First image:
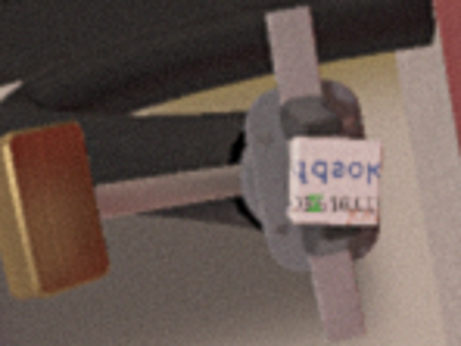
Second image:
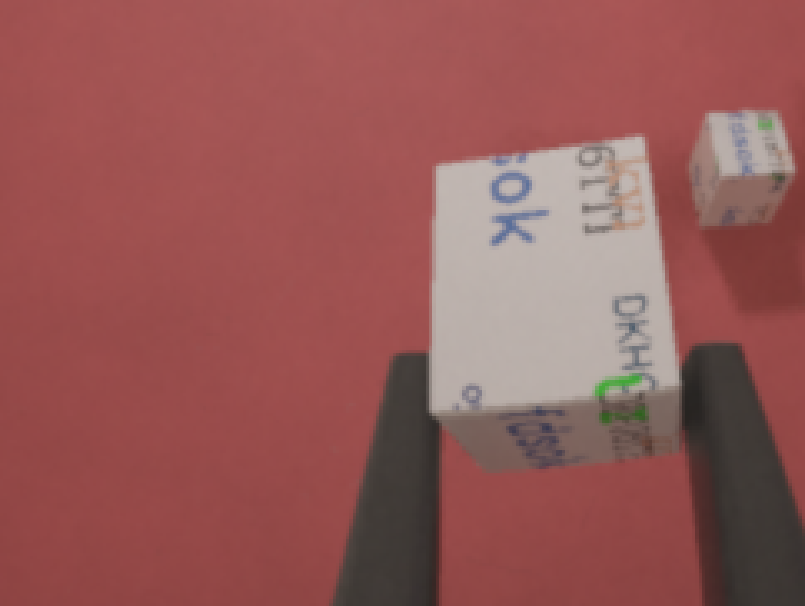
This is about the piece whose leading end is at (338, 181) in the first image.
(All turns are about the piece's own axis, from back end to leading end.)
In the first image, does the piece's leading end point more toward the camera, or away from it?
toward
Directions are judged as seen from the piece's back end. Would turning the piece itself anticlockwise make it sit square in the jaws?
no
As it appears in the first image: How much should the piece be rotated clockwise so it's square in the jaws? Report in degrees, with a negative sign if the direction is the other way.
-13
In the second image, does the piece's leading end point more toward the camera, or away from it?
away
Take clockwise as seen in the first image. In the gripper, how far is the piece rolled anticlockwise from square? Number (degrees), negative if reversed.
-13
